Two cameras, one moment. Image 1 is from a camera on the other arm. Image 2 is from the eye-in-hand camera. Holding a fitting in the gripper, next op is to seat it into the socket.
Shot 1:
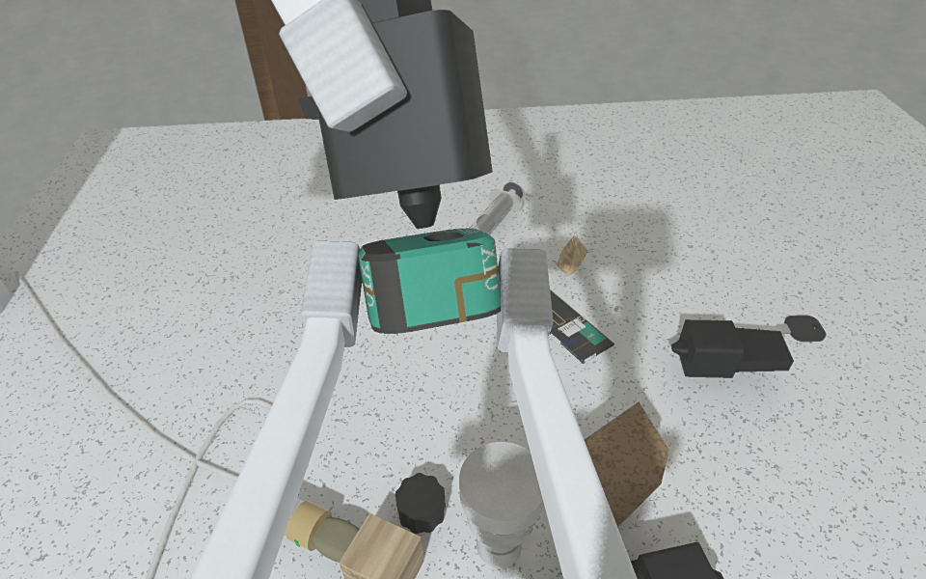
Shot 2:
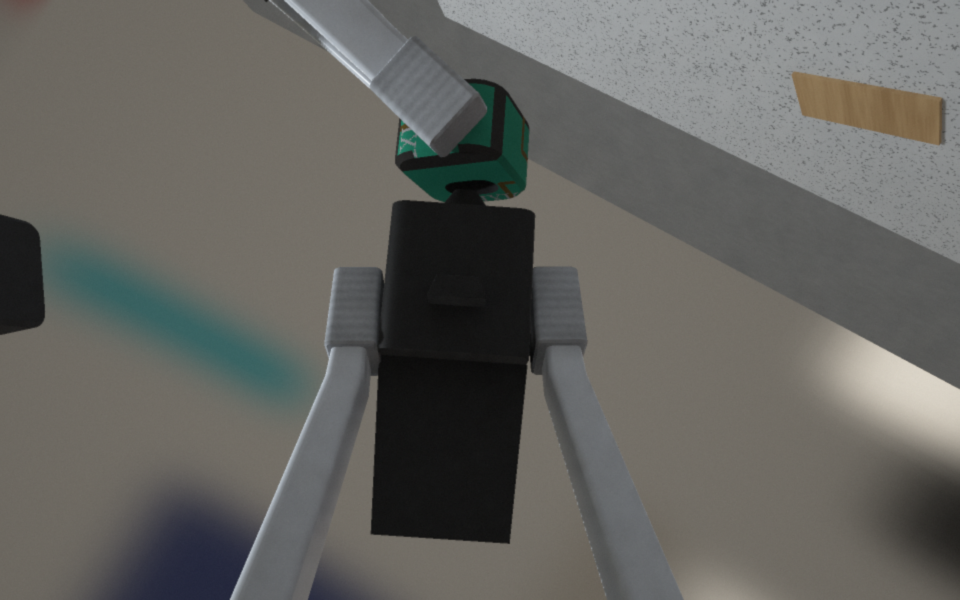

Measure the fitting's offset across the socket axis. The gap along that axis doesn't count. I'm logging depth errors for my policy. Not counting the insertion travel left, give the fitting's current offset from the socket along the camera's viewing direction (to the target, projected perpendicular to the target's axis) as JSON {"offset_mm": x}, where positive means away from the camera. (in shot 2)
{"offset_mm": -3}
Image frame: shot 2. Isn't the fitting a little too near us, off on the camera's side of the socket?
Yes
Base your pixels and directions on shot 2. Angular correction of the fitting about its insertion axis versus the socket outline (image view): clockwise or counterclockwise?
counterclockwise
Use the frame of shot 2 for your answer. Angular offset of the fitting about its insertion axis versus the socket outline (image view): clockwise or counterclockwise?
clockwise
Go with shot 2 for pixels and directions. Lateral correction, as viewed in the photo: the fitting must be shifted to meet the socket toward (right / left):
Right
